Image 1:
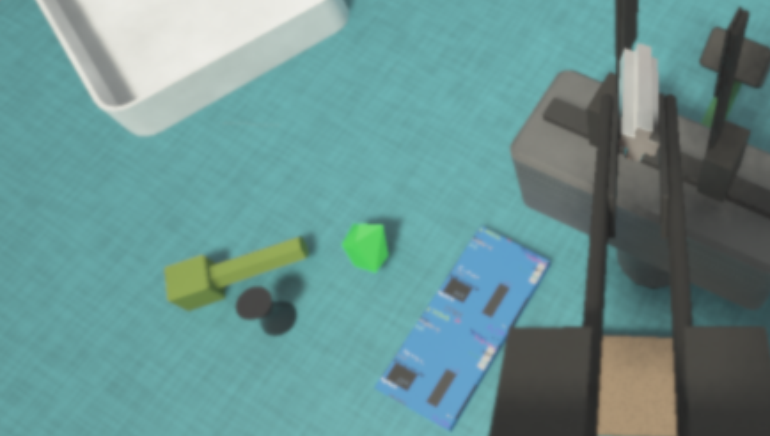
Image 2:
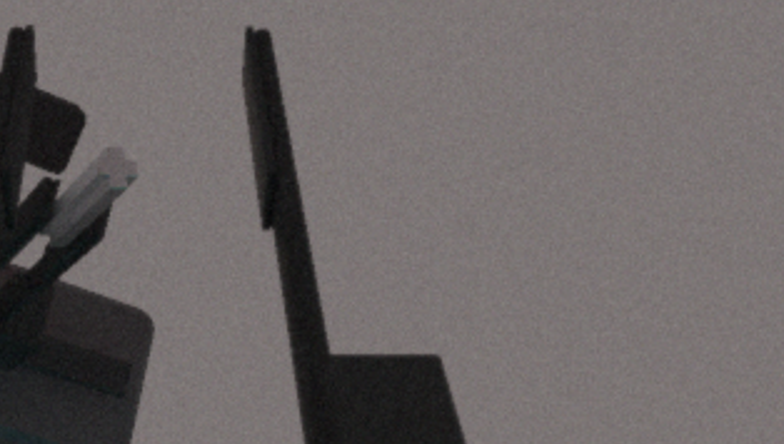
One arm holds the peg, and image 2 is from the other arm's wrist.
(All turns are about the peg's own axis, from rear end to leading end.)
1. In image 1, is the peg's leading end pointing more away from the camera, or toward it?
Away
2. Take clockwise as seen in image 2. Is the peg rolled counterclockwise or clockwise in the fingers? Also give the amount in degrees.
Counterclockwise, 18.7°
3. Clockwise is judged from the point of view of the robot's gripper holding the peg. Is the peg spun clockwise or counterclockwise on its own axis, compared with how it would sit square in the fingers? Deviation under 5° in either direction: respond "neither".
Clockwise
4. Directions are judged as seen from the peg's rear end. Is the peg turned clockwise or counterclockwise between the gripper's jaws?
Clockwise
